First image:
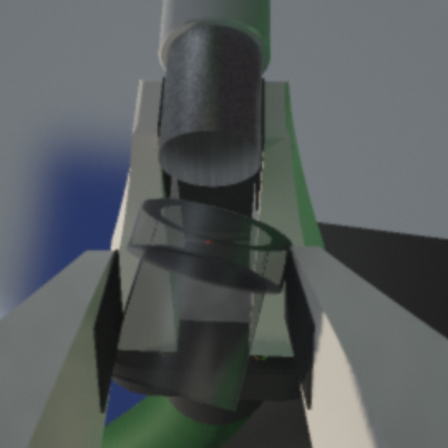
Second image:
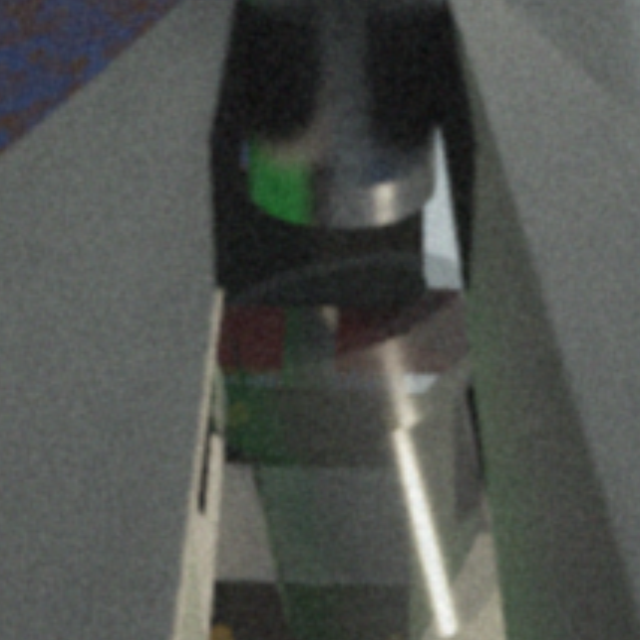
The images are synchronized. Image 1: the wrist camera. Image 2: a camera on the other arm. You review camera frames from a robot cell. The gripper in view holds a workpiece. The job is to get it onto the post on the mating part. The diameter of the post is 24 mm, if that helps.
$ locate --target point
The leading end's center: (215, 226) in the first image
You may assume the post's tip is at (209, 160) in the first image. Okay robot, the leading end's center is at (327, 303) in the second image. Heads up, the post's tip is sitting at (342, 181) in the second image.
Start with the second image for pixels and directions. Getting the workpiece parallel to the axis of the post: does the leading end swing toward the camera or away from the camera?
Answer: Toward
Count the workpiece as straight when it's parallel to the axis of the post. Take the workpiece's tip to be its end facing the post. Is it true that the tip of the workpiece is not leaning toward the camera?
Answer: Yes
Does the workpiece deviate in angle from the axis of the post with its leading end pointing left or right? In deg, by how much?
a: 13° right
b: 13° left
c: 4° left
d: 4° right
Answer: b
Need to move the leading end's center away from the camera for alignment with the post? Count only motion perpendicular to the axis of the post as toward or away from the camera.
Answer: Yes
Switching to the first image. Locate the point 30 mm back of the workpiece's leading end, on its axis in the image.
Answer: (179, 358)
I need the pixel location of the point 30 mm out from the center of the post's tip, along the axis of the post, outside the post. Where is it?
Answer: (203, 281)
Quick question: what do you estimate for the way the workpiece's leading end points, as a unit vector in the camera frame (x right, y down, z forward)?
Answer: [0.27, -0.93, 0.24]
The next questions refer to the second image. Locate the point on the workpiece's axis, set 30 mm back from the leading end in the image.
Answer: (381, 528)
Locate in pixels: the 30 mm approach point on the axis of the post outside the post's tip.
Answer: (342, 386)
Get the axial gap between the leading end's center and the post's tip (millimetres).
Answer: 15 mm
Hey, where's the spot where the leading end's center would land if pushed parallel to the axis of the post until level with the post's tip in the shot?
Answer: (327, 194)
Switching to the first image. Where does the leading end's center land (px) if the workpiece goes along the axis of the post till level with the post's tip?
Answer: (217, 168)
